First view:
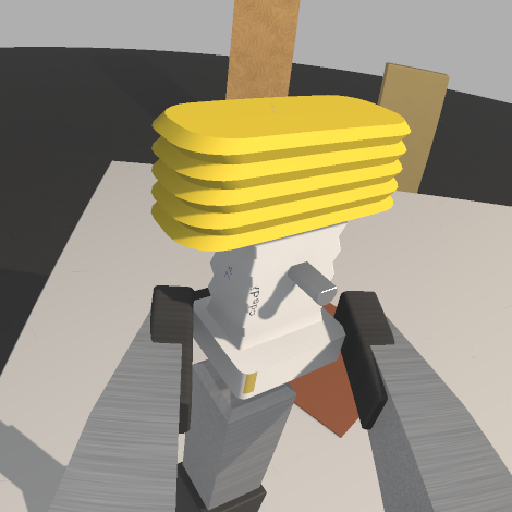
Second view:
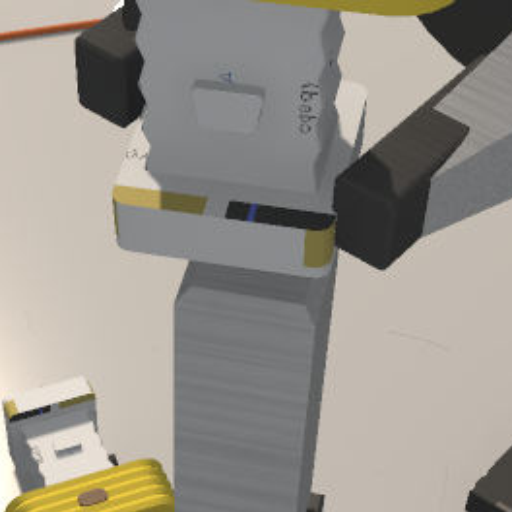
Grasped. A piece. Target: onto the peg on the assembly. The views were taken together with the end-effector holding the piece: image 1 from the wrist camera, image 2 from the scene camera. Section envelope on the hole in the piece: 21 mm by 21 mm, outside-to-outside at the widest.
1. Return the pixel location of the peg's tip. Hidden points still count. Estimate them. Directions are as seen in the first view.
(244, 375)
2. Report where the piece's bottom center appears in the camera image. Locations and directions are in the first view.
(259, 340)
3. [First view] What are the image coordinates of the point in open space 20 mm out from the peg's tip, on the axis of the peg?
(257, 318)
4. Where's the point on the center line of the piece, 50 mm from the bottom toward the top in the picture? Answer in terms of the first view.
(293, 132)
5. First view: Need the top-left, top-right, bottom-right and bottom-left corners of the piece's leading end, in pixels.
(180, 320), (275, 292), (341, 358), (238, 402)
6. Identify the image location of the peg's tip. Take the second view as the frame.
(259, 257)
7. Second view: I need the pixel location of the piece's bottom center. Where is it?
(242, 191)
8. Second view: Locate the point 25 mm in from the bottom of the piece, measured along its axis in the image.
(242, 25)
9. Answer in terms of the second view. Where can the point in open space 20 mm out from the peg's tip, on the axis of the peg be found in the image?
(266, 134)
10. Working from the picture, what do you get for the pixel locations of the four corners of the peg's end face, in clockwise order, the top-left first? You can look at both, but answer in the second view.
(216, 212), (325, 229), (304, 304), (191, 285)
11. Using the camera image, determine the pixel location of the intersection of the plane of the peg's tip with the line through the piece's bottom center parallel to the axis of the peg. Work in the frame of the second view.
(239, 256)
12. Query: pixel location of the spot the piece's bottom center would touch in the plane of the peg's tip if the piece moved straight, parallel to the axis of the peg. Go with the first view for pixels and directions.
(252, 370)
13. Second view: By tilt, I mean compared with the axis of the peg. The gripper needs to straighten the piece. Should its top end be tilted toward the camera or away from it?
away
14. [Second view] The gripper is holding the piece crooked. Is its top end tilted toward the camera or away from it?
toward
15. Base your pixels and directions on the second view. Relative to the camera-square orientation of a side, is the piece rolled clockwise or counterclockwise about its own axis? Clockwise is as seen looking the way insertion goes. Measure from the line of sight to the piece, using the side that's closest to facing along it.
clockwise
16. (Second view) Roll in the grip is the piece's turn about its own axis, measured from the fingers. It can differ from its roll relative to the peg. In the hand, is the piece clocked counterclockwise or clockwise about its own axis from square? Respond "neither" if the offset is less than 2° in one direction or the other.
counterclockwise
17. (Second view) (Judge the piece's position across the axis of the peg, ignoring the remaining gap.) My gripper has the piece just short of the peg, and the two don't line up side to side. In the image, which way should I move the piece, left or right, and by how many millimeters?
Right, 3 mm
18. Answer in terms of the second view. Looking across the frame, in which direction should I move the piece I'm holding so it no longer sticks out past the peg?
To the right.
